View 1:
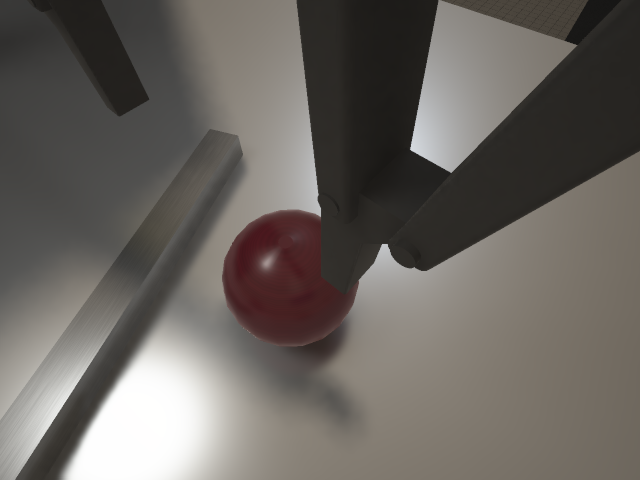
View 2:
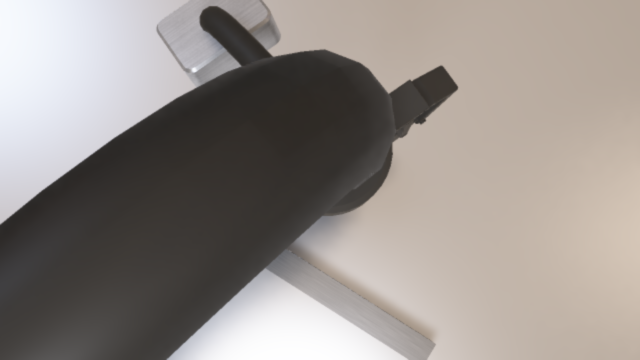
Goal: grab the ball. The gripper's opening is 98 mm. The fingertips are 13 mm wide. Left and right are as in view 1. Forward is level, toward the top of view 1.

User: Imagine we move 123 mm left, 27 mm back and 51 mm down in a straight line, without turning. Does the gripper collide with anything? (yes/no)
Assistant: no
